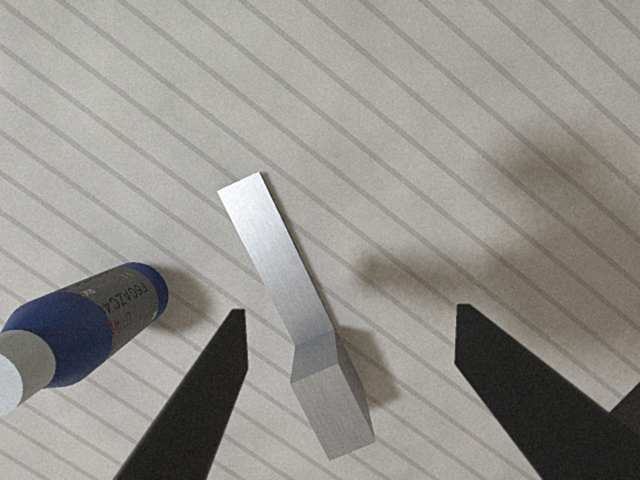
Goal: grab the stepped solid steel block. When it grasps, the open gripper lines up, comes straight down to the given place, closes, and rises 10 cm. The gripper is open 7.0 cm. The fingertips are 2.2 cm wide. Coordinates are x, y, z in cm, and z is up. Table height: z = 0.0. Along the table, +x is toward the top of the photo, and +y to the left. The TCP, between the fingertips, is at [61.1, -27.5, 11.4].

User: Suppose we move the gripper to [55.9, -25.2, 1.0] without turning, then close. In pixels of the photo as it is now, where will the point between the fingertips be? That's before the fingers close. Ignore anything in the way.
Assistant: [300, 342]

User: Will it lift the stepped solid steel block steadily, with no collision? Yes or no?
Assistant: Yes
